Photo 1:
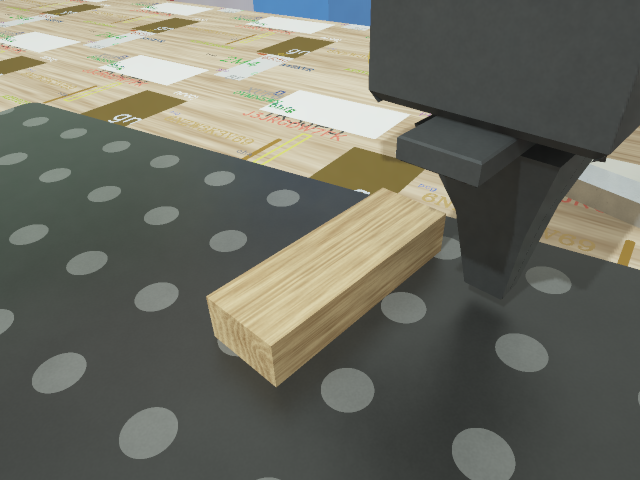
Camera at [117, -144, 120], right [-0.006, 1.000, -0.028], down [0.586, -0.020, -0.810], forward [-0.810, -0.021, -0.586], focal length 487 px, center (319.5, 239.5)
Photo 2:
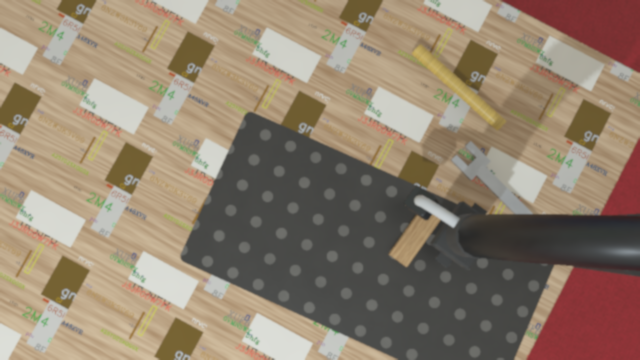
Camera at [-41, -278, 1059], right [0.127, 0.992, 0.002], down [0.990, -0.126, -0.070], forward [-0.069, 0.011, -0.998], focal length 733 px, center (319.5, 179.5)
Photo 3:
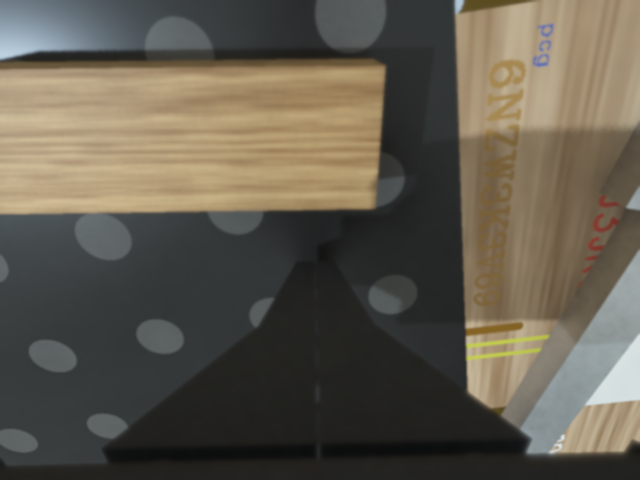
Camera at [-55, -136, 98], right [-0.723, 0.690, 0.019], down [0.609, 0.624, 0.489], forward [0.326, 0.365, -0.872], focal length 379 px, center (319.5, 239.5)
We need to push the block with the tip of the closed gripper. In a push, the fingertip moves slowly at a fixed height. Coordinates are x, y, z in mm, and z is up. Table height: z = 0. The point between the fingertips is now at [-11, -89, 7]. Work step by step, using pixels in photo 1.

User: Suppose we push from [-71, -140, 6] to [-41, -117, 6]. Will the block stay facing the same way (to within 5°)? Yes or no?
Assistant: Center of mass: [338, 270]
Path: [337, 199] to [398, 238]
Looking along the push, its line passes 33 mm left of the center of mass.
Pushing on the left turns it clockwise.
Answer: No
